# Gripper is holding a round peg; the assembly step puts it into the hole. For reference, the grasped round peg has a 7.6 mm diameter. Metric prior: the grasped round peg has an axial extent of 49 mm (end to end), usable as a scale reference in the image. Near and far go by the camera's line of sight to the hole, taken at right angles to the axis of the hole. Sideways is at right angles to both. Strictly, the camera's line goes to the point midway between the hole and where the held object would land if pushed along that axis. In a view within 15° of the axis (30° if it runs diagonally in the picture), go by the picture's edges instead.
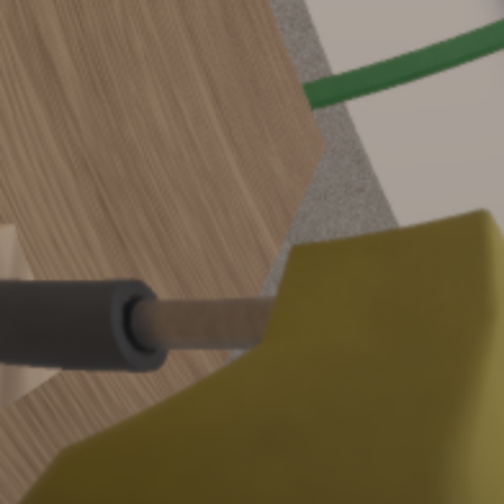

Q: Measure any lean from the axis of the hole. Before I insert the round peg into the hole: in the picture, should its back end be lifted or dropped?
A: Lifted
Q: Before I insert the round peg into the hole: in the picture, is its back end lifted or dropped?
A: Dropped
